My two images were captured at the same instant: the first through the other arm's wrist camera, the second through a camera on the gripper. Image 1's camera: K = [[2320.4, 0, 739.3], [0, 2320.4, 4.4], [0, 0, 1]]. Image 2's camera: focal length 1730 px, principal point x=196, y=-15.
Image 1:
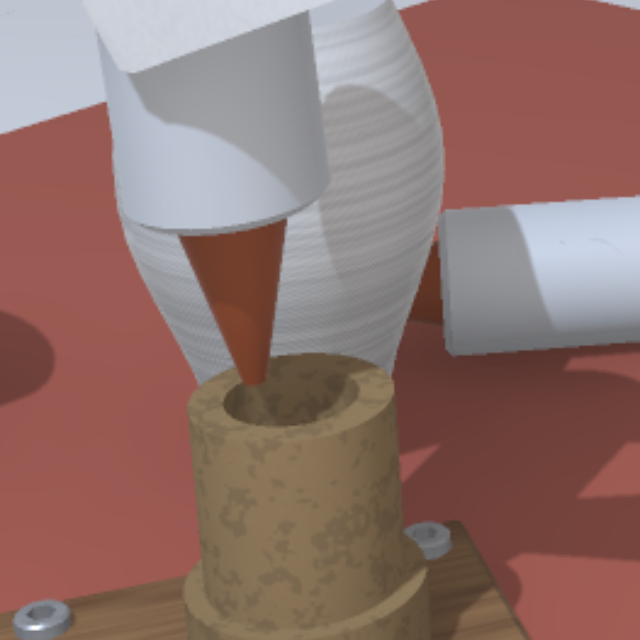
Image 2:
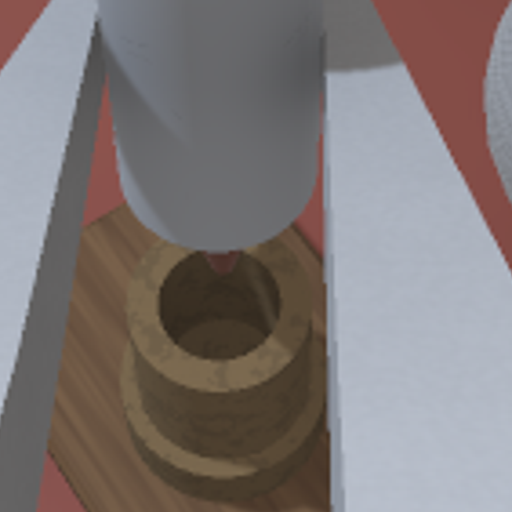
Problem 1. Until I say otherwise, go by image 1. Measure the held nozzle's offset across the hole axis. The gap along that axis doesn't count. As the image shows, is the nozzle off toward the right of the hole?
No
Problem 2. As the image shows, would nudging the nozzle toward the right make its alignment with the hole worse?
No
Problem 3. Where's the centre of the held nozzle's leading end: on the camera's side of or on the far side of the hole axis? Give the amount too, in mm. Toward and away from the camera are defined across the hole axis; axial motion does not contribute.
Far side, 2.0 mm
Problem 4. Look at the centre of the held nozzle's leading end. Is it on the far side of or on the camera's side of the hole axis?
Far side
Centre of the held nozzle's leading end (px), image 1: x=254, y=380
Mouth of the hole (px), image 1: x=291, y=396
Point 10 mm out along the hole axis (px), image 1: x=283, y=300
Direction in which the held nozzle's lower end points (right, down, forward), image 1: [0.08, 0.96, 0.27]
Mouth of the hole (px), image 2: x=219, y=302
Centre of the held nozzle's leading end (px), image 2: x=222, y=264
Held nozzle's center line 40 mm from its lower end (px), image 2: x=212, y=37
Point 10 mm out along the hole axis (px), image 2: x=216, y=260
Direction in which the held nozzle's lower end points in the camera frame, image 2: [0.04, 0.62, 0.78]
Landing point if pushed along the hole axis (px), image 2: x=223, y=269
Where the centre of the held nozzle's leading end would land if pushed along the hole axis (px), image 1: x=255, y=391
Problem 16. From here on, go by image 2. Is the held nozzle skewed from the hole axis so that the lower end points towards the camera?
Yes
